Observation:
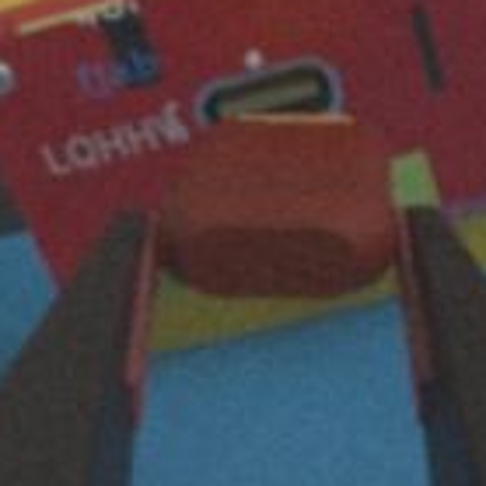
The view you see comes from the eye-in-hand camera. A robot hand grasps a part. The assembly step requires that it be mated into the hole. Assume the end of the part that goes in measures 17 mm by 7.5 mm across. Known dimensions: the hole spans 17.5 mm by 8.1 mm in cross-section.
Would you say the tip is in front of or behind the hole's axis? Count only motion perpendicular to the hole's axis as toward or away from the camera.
In front

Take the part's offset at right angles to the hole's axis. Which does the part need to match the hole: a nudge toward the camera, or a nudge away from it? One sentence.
It needs a nudge away from the camera.

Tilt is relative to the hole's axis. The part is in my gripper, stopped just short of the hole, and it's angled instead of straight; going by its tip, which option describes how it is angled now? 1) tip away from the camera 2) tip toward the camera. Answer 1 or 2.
1

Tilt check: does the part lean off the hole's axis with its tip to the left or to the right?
Right

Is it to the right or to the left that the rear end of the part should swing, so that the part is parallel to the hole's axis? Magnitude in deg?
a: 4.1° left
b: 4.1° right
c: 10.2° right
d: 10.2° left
b

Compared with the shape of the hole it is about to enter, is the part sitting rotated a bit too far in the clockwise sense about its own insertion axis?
Yes

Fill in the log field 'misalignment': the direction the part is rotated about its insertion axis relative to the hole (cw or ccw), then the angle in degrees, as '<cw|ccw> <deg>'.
cw 16.3

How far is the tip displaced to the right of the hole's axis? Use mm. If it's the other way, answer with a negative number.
+3.3

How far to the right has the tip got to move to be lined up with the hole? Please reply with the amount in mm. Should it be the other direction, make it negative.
-3.3

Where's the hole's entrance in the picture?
(268, 102)

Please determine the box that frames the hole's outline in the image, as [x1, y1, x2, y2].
[202, 65, 334, 138]

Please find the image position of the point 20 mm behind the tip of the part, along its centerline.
(284, 190)

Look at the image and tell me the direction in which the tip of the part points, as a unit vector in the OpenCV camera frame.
[0.11, -0.08, 0.99]

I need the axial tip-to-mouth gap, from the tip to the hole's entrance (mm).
12.6

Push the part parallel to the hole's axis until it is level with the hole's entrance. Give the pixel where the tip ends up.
(292, 96)

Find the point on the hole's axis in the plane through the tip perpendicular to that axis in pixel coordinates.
(268, 151)

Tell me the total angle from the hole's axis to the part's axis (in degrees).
16.1
